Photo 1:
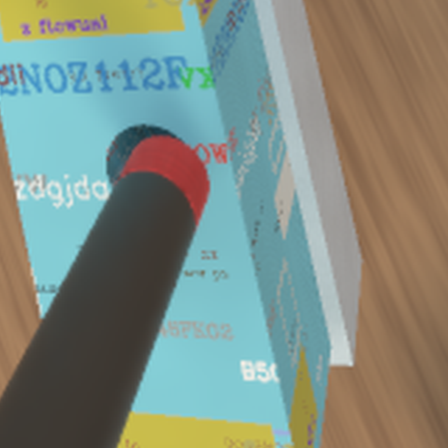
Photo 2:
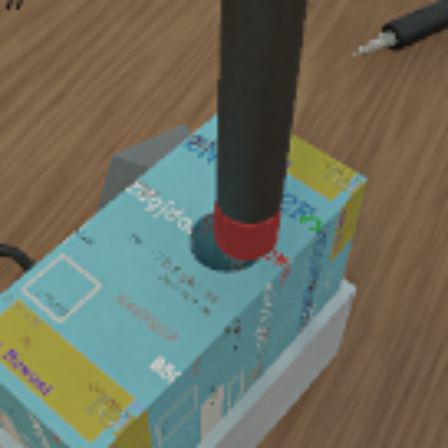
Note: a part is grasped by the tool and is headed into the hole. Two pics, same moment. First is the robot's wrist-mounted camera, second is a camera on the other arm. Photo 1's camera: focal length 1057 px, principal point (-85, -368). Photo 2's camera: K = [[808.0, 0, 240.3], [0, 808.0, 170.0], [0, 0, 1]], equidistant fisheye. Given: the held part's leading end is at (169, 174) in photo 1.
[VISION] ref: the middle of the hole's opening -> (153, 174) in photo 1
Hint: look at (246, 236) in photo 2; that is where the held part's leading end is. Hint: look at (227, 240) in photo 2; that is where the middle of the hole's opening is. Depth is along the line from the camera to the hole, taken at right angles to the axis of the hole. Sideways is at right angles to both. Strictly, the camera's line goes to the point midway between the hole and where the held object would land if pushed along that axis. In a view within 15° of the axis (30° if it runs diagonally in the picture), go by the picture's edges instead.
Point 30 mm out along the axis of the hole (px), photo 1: (111, 263)
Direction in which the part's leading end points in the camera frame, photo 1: [0.43, 0.00, 0.90]
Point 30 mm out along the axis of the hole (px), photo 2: (231, 152)
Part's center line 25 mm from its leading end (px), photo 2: (251, 163)
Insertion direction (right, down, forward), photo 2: [-0.04, 0.65, 0.76]
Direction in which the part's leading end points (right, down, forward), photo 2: [-0.04, 0.65, 0.76]
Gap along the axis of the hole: 3.5 mm
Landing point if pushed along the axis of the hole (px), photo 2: (245, 245)
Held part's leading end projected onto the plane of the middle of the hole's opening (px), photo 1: (173, 165)
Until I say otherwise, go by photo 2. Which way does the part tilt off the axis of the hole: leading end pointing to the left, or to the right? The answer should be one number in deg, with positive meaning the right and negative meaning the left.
0
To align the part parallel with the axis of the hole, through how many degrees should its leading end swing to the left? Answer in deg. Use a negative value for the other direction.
0
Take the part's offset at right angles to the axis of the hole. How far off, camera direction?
1.2 mm too close to the camera.
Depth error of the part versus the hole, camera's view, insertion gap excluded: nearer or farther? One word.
nearer
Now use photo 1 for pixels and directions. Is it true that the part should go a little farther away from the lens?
Yes
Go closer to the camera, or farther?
Farther.
